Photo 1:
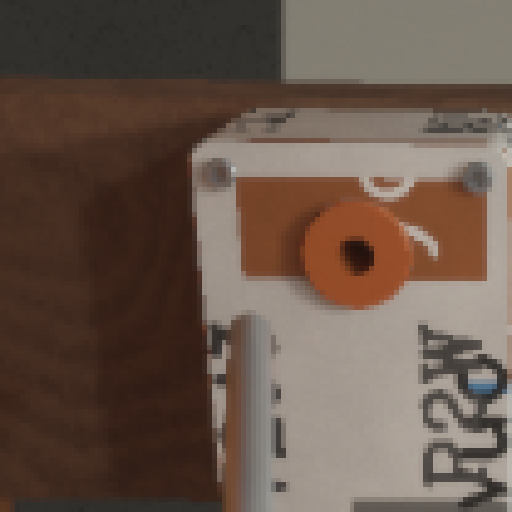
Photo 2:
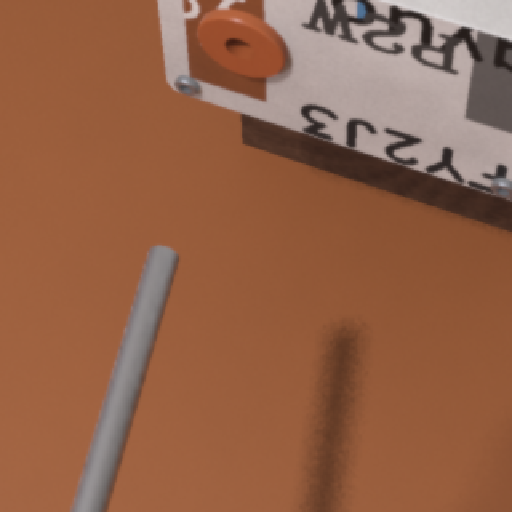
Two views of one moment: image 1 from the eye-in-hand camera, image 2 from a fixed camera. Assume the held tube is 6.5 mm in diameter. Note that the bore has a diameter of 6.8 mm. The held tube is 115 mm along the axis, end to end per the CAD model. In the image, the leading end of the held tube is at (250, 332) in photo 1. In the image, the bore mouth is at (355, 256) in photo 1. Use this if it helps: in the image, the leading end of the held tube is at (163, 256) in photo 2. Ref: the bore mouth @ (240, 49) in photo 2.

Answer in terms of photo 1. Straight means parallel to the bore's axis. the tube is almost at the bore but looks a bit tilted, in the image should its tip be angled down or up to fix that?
its tip should be angled down.
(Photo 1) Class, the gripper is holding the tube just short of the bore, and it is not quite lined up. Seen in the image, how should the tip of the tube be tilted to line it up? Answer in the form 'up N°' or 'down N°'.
down 10.5°
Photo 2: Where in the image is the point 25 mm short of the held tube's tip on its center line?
(134, 357)
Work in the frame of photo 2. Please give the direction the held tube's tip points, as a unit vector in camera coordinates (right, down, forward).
[0.21, -0.77, 0.60]
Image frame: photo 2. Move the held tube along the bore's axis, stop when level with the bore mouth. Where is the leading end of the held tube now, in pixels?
(248, 78)
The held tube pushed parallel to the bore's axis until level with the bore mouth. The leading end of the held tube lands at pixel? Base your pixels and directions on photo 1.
(299, 264)
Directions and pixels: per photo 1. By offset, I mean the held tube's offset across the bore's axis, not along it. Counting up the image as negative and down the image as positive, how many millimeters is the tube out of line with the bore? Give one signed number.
+1 mm
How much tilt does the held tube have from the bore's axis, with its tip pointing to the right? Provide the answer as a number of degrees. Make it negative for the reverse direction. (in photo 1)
-9.3
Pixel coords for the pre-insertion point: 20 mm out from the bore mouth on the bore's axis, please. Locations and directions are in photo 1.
(340, 283)
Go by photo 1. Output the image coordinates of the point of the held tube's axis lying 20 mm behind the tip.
(249, 394)
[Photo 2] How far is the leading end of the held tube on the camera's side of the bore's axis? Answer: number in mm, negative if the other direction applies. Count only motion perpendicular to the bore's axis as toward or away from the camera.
-9
